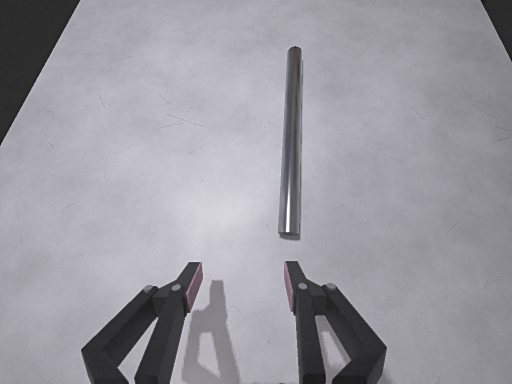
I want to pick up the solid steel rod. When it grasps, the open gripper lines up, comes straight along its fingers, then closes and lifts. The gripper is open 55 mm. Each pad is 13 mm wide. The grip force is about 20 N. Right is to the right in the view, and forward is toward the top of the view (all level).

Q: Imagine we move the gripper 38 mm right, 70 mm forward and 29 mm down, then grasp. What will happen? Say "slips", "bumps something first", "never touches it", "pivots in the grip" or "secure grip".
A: pivots in the grip

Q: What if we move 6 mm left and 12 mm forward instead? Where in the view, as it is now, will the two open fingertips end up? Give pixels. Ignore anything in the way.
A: (195, 251) and (274, 251)

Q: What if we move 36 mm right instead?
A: (255, 270) and (337, 269)

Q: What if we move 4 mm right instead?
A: (208, 270) and (289, 269)
